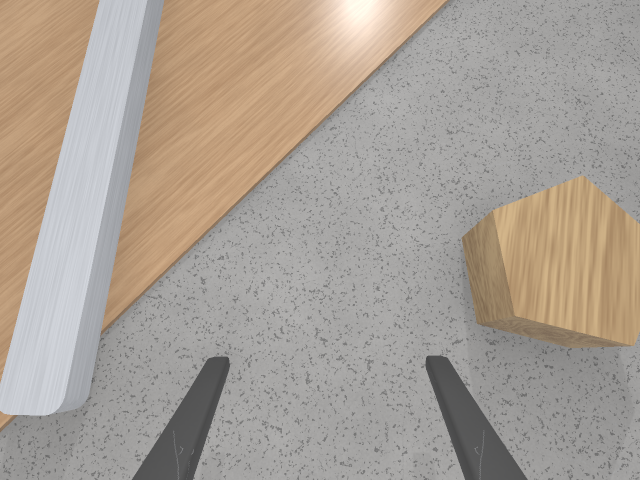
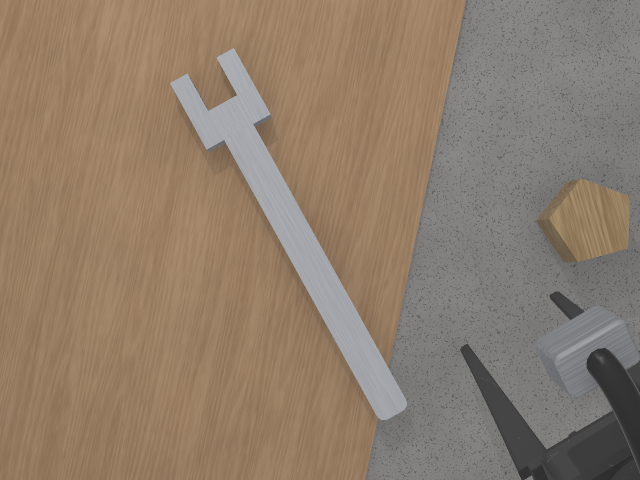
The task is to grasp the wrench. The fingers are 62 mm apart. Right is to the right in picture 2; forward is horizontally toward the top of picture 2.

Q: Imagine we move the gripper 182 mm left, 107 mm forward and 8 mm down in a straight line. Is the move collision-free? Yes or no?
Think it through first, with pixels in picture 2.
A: Path of the gripper's tip: (509, 321) to (232, 159)
Height above the table: 16 mm to 8 mm
After 92 mm, a finger hits the wrench at (340, 281).
Answer: No
